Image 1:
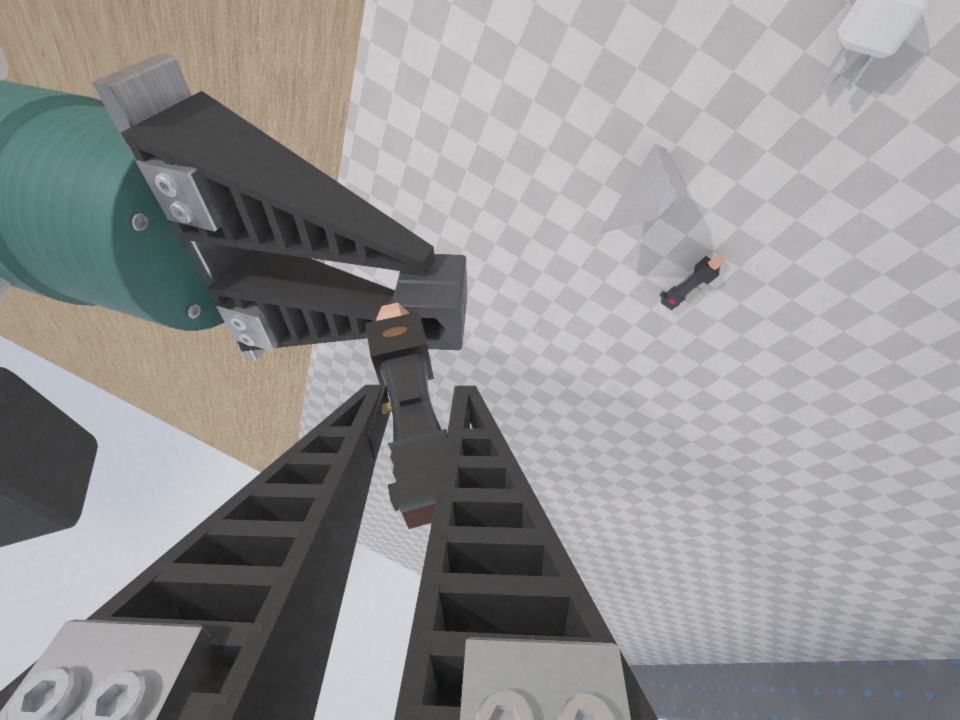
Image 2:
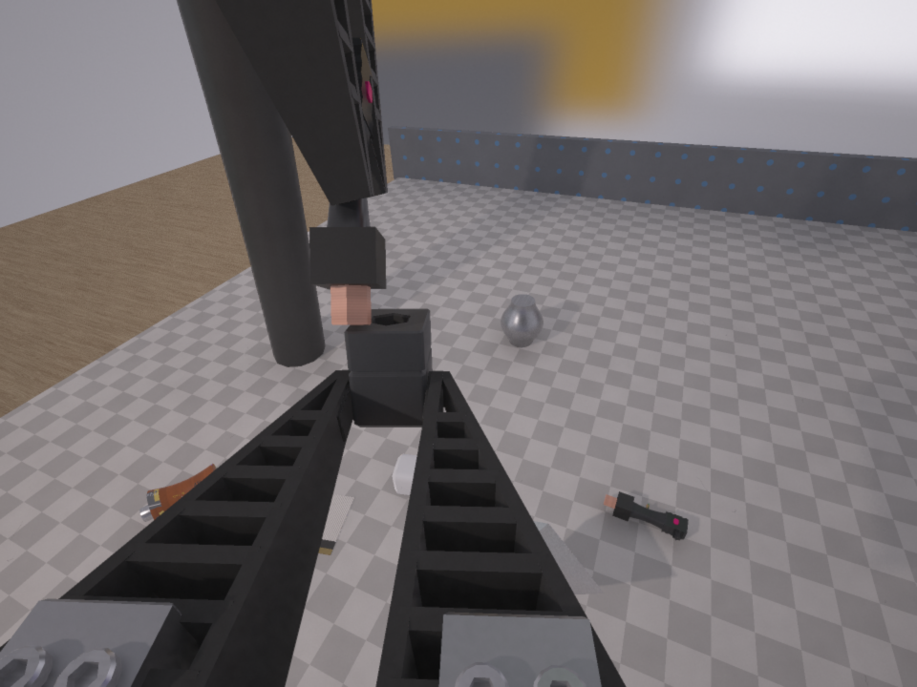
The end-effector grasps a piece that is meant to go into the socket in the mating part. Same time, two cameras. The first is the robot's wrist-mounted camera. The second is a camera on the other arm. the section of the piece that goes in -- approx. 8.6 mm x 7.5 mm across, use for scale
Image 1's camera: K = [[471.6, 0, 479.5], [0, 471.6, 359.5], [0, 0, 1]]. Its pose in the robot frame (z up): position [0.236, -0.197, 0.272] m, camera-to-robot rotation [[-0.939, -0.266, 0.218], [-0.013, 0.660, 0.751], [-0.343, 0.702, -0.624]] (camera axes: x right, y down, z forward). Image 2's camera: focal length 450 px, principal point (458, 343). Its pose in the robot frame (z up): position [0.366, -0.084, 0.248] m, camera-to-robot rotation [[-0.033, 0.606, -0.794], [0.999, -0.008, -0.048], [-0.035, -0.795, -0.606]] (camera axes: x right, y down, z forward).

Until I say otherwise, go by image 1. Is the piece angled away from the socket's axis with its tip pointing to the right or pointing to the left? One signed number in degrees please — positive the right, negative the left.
-17.0

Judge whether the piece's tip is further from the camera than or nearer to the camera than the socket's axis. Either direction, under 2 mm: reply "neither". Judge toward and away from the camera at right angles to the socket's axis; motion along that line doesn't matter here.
nearer

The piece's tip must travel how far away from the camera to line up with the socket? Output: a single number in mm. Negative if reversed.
4.2

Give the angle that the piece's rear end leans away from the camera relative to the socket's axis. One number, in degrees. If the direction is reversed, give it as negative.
-4.7
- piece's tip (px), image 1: (392, 314)
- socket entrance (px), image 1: (427, 329)
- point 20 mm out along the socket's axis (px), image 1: (418, 386)
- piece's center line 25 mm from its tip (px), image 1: (407, 386)
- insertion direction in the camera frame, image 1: [0.05, -0.75, 0.65]
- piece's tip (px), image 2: (351, 324)
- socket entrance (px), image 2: (390, 319)
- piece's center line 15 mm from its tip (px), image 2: (350, 253)
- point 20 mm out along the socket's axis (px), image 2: (383, 230)
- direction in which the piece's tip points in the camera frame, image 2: [0.01, 1.00, 0.04]
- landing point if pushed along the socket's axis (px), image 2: (352, 331)
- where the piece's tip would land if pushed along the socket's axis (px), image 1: (393, 310)
